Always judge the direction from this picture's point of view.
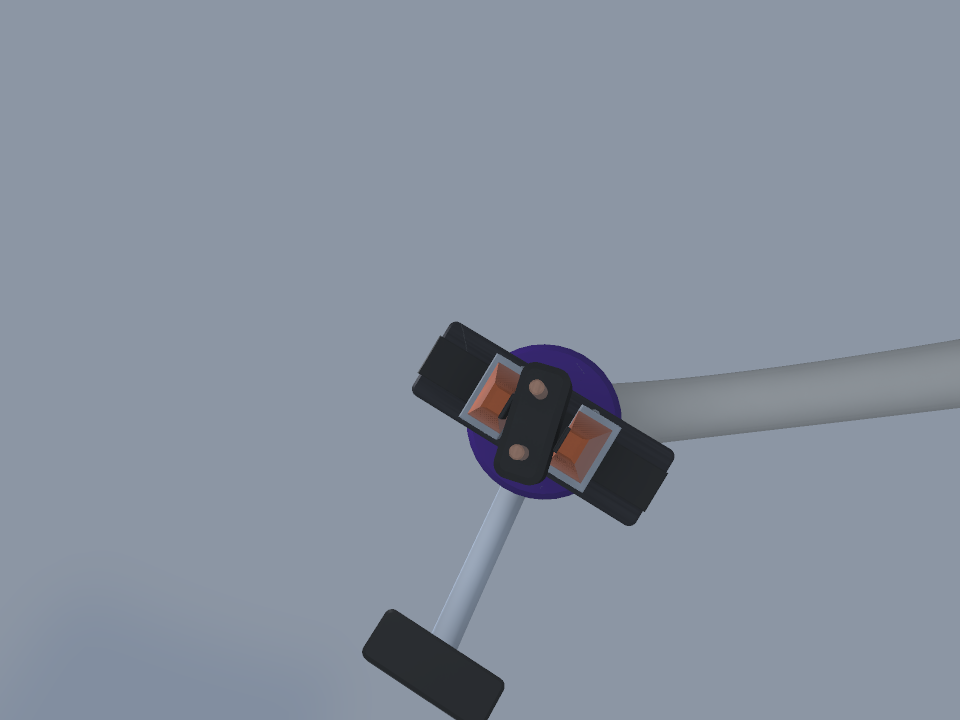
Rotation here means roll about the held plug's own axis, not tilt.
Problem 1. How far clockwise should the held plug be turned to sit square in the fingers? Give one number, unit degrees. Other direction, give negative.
14.1
